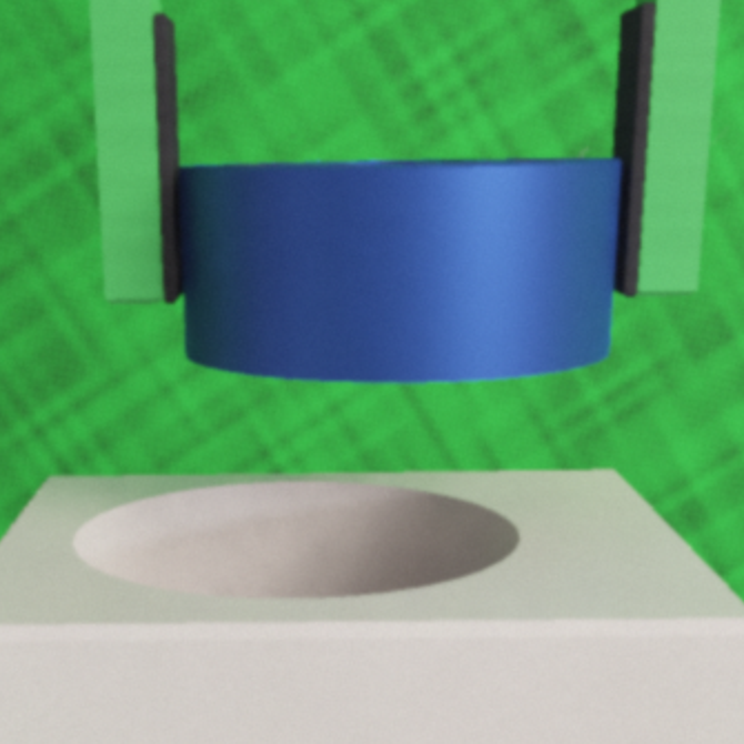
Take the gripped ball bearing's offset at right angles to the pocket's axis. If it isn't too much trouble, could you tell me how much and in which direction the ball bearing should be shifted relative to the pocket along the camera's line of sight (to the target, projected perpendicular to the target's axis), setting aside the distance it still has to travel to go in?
12 mm toward the camera
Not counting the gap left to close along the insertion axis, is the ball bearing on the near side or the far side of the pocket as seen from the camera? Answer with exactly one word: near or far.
far
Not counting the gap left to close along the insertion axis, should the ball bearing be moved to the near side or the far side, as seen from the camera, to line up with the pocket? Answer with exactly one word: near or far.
near
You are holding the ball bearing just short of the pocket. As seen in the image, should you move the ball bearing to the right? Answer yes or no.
No
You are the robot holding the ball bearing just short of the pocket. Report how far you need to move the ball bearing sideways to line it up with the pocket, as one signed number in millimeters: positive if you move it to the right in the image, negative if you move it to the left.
-10 mm
